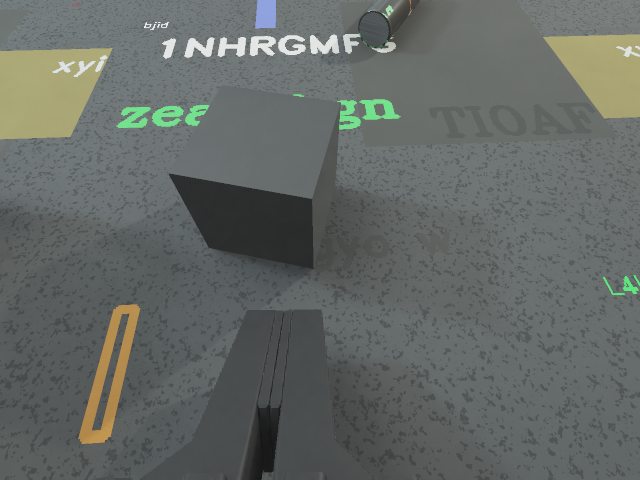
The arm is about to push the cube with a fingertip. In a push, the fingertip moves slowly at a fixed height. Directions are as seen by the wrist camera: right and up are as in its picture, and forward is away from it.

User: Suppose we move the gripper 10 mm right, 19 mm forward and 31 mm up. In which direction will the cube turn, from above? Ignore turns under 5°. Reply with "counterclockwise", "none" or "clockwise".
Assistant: counterclockwise
